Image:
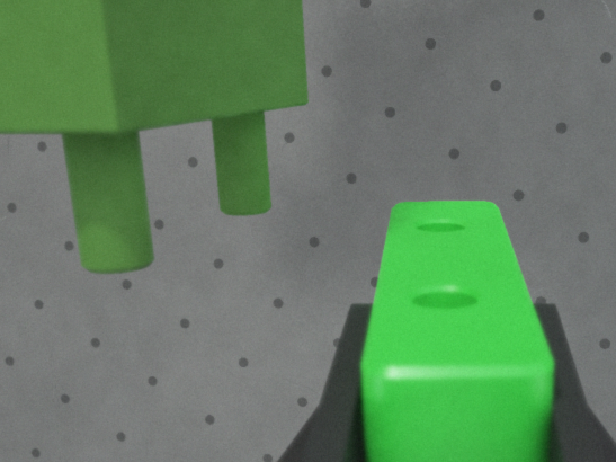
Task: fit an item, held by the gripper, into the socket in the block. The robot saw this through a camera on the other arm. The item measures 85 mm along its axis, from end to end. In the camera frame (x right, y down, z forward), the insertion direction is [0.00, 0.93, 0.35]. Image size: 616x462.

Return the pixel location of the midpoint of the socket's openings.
(442, 255)
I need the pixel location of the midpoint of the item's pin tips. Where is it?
(192, 235)
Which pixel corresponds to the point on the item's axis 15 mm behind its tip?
(180, 122)
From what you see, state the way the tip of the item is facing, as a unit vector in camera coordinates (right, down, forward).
[0.01, 0.95, 0.31]
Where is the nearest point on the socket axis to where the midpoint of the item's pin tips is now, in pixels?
(442, 226)
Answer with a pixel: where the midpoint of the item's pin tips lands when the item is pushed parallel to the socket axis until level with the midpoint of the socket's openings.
(195, 265)
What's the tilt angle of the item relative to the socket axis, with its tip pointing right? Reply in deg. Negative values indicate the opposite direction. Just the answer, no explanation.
0
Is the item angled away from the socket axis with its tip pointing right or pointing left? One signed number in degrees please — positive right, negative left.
0
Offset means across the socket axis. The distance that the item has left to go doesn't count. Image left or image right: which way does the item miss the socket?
Image left
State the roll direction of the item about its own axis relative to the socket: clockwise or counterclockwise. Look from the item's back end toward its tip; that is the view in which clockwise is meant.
Clockwise
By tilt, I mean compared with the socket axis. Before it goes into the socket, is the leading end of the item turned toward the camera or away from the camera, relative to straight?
toward
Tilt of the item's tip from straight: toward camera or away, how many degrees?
Toward, 3°
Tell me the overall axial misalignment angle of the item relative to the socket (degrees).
3
